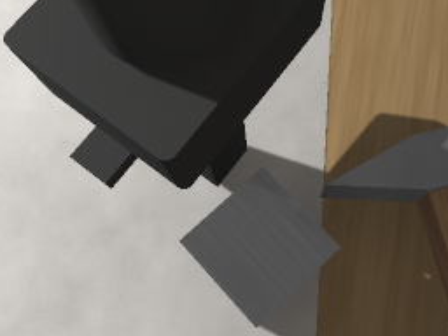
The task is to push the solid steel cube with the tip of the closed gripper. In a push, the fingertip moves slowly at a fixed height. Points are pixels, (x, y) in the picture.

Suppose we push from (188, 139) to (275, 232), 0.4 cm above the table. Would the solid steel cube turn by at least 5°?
Yes
